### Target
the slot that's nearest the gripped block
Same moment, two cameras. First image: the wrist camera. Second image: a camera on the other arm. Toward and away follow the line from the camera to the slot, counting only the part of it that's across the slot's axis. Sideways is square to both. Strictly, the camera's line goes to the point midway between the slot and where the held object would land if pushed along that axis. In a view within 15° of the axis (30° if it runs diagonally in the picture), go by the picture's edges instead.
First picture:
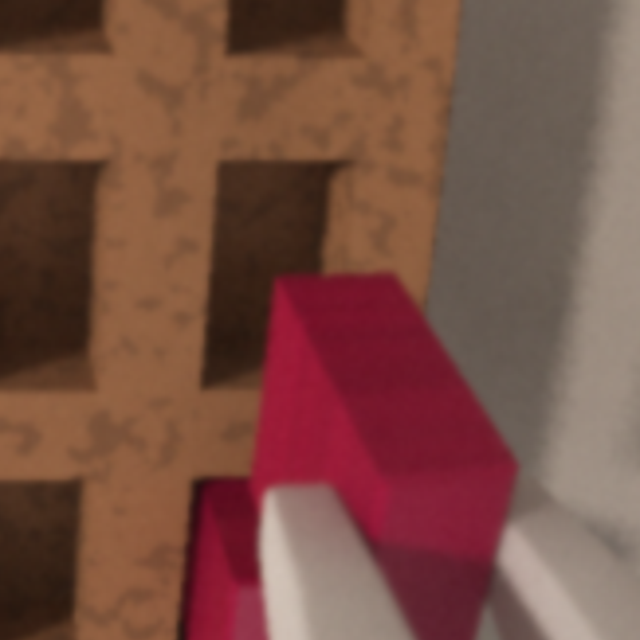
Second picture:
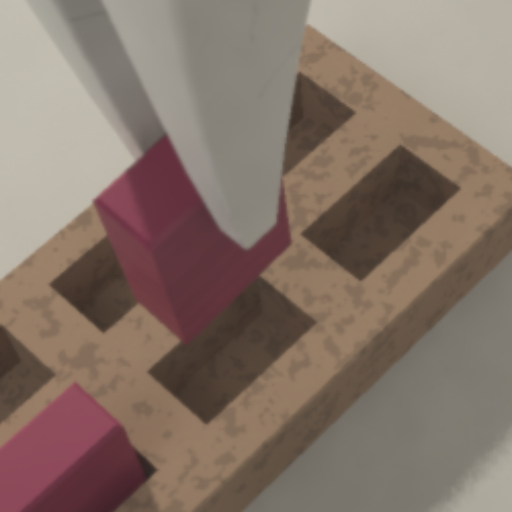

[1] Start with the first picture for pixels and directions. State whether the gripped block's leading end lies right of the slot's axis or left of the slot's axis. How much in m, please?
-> 0.0006 m left
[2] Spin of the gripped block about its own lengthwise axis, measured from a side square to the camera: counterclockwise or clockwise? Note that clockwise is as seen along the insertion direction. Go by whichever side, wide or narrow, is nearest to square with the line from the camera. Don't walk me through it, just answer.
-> Clockwise
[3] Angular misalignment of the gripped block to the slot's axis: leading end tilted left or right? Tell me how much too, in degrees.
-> 1.1° left
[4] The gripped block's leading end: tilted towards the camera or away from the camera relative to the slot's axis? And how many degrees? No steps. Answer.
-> 5.7° towards
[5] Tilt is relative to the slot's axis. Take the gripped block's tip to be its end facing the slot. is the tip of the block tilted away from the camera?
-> no
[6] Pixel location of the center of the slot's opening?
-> (277, 278)
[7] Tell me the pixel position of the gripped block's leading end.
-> (318, 378)
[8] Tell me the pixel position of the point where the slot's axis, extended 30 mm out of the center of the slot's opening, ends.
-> (348, 426)
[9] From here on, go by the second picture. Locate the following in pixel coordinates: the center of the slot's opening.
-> (232, 346)
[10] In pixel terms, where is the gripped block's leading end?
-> (214, 274)
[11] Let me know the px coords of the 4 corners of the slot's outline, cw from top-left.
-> (146, 371), (256, 272), (317, 322), (206, 425)
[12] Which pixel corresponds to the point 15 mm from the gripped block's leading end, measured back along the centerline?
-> (200, 224)
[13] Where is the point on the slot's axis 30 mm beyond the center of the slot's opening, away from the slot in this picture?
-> (211, 244)
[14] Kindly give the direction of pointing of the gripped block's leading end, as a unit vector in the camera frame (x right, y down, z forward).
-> [0.06, 0.33, 0.94]
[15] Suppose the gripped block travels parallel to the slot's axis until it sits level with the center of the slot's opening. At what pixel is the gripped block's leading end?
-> (229, 344)
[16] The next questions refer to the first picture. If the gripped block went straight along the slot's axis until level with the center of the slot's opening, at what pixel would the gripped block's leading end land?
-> (271, 278)
